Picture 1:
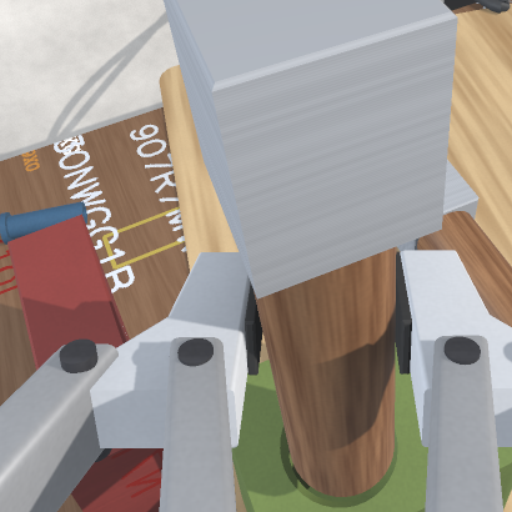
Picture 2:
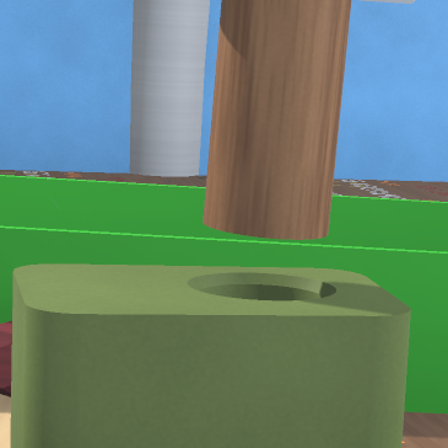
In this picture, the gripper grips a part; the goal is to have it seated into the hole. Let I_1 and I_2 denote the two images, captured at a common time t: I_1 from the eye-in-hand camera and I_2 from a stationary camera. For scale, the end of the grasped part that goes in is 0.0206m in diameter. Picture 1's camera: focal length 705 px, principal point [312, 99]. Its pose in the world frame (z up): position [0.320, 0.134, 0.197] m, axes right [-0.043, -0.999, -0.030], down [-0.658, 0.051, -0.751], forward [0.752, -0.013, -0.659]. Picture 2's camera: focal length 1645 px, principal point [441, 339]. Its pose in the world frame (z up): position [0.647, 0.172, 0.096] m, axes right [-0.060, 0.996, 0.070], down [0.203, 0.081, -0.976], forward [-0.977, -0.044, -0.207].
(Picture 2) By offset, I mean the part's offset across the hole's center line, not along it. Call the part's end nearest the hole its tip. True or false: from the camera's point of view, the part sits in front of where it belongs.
False
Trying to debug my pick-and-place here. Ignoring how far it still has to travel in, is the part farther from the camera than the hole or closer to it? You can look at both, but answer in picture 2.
Farther
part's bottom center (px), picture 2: [265, 227]
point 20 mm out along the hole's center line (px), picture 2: [268, 164]
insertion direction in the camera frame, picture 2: [-0.07, 0.98, 0.21]
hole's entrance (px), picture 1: [338, 443]
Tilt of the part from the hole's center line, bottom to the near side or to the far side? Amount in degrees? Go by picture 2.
1 degree to the far side
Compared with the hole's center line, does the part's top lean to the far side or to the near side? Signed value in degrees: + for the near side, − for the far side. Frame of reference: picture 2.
1
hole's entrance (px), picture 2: [262, 286]
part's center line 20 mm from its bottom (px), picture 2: [277, 106]
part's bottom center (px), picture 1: [341, 440]
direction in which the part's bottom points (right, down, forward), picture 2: [-0.11, 0.97, 0.21]
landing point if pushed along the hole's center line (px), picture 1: [341, 459]
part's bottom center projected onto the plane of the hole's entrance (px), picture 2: [263, 282]
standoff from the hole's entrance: 9 mm
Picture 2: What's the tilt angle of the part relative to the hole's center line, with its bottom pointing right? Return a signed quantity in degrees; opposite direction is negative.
-2
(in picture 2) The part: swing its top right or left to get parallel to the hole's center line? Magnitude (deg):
2 degrees left
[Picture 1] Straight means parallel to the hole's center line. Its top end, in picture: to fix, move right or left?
right
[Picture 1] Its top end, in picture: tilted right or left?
left
